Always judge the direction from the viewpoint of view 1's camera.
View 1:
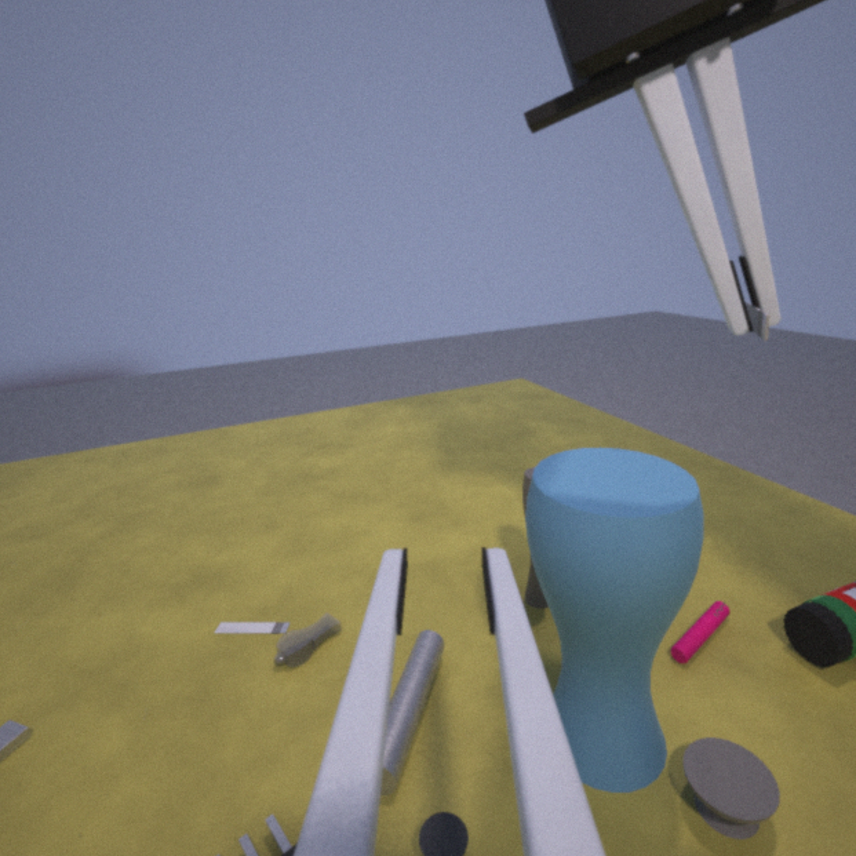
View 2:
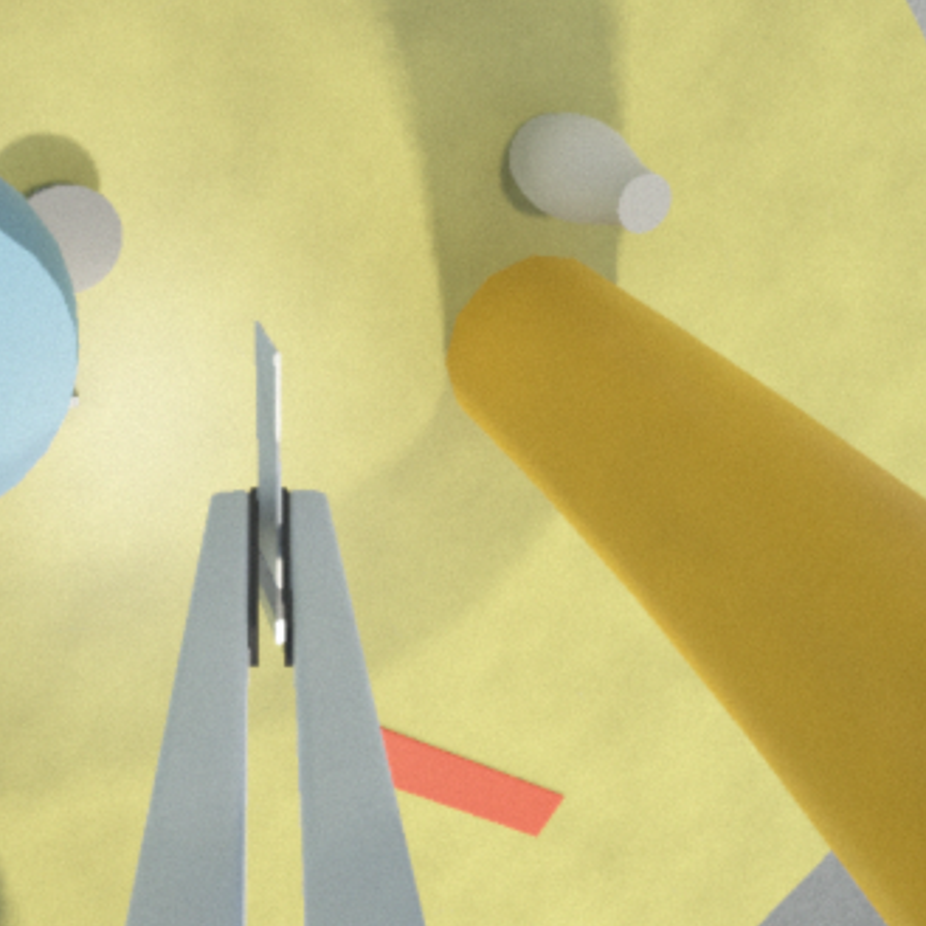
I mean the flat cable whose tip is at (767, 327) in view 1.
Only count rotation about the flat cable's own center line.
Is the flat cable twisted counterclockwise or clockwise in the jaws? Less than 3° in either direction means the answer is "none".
Clockwise
